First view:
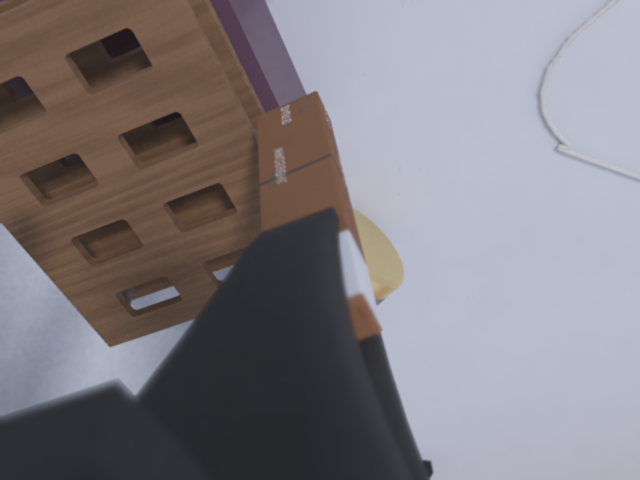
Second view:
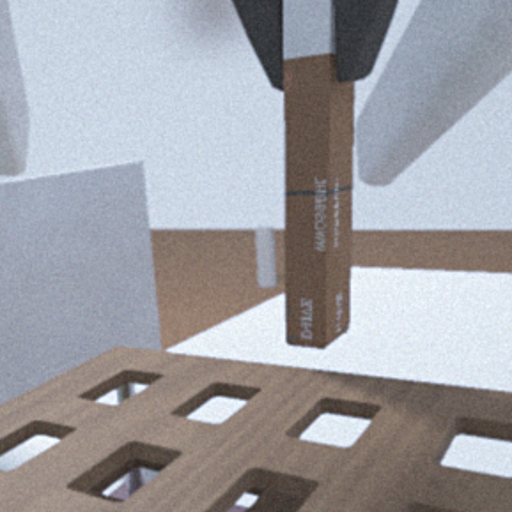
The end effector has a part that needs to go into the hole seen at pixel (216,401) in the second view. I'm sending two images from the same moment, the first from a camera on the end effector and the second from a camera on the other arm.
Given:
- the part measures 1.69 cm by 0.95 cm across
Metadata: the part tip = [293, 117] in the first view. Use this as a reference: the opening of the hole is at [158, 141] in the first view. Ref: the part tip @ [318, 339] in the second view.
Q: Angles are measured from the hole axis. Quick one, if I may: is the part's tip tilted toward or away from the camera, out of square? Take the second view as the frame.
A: Toward
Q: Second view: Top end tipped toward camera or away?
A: away
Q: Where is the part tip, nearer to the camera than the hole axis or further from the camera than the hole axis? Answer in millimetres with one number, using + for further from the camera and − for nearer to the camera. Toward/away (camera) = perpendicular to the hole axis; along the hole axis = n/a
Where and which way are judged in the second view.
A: 30
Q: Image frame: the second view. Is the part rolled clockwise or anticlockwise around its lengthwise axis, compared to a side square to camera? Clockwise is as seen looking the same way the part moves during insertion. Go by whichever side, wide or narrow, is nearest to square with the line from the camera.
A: Clockwise
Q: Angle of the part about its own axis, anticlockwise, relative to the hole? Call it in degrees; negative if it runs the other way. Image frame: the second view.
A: 1
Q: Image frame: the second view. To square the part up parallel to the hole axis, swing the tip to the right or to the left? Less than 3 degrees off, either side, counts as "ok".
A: ok
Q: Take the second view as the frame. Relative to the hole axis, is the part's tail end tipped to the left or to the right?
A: Right
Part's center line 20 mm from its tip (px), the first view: [299, 155]
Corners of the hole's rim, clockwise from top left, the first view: [115, 135], [178, 110], [199, 146], [138, 170]
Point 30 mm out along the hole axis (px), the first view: [137, 203]
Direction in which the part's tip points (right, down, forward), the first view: [-0.10, -0.60, 0.80]
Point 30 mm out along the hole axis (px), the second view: [205, 250]
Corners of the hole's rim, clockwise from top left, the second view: [167, 414], [214, 381], [264, 388], [219, 423]
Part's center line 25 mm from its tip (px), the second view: [319, 230]
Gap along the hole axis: 2 mm
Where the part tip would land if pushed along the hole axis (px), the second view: [318, 348]
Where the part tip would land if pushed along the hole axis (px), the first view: [293, 113]
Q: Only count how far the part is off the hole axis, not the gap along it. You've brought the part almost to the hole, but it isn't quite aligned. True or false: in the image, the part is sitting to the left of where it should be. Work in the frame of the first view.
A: False
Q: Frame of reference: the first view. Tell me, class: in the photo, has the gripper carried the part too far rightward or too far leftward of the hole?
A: It has carried it too far rightward.
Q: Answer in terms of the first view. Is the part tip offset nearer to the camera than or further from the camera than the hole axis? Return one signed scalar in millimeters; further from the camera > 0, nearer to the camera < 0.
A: -15
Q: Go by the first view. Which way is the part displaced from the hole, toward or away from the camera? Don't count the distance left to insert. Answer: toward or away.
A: toward
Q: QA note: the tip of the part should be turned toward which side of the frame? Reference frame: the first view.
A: Right
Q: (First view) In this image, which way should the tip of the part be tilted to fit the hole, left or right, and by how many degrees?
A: Right, 3 degrees
